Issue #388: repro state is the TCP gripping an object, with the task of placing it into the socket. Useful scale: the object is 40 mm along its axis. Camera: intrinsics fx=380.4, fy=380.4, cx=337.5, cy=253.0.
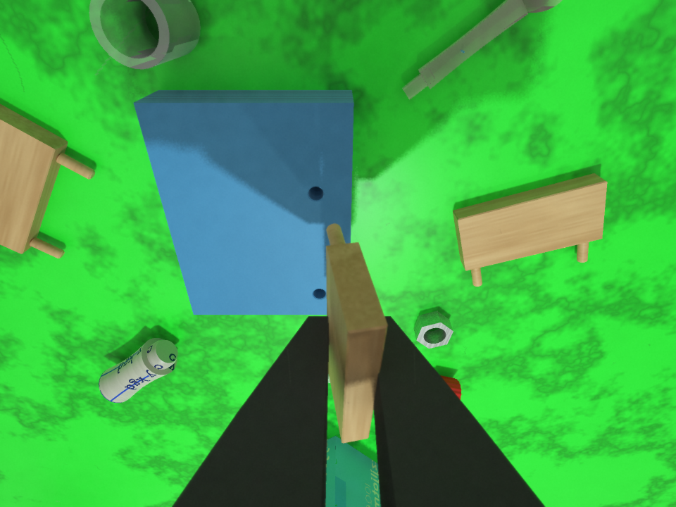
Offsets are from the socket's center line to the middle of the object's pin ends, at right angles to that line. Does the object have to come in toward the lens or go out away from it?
out
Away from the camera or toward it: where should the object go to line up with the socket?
Away from it
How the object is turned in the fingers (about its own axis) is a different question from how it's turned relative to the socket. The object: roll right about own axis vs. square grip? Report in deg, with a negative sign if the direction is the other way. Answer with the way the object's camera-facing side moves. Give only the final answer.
1
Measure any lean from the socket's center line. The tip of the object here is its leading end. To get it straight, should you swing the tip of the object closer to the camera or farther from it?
farther
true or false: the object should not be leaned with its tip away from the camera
false
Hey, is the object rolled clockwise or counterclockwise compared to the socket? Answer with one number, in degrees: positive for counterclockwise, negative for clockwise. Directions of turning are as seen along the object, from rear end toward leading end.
0
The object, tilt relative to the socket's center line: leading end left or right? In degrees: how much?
Left, 11 deg
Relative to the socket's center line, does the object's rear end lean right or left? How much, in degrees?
Right, 11 deg
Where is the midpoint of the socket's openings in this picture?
[317, 248]
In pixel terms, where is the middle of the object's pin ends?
[332, 282]
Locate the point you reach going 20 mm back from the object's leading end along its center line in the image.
[345, 332]
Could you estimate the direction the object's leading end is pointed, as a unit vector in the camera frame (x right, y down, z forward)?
[-0.19, -0.67, 0.72]
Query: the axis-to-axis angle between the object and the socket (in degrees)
14 deg
